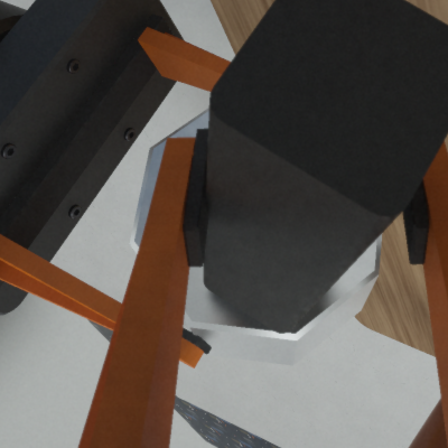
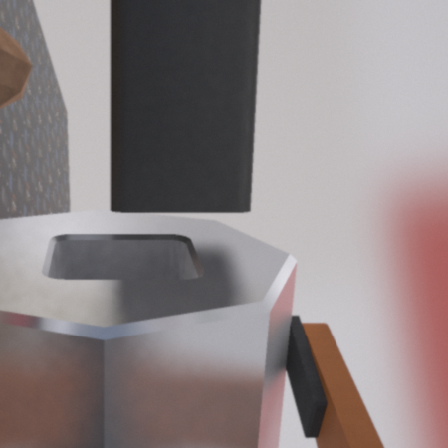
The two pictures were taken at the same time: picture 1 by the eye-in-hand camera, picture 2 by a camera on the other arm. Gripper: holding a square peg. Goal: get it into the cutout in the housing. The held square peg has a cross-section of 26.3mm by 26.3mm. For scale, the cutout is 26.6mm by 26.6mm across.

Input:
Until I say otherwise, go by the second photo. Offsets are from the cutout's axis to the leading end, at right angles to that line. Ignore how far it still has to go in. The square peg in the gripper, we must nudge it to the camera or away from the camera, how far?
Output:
To the camera, 12.1 mm.
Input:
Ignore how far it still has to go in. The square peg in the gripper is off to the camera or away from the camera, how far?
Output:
Away from the camera, 12.1 mm.
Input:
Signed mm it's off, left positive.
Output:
-10.3 mm
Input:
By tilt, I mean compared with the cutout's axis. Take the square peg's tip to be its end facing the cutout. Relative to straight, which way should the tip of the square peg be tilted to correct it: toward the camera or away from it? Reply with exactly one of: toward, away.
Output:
away
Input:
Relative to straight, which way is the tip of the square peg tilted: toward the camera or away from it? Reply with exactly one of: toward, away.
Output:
toward
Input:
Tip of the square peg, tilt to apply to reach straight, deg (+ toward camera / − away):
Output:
-6°
